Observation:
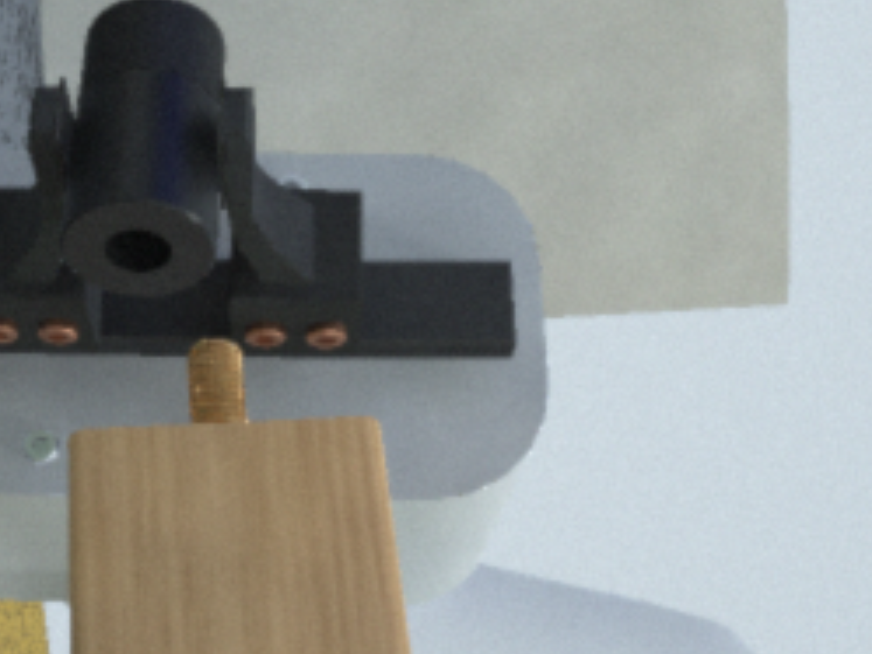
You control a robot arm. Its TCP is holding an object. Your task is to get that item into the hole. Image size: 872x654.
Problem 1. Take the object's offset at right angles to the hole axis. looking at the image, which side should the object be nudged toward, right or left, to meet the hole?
left
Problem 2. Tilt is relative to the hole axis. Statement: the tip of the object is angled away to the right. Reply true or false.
false
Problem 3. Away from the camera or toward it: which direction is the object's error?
Away from the camera.
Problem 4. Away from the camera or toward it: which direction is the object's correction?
Toward the camera.
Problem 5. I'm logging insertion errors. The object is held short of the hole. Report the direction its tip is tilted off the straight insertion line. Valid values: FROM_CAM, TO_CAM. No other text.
FROM_CAM
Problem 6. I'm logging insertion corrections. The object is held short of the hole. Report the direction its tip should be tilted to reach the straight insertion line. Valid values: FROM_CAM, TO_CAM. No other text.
TO_CAM
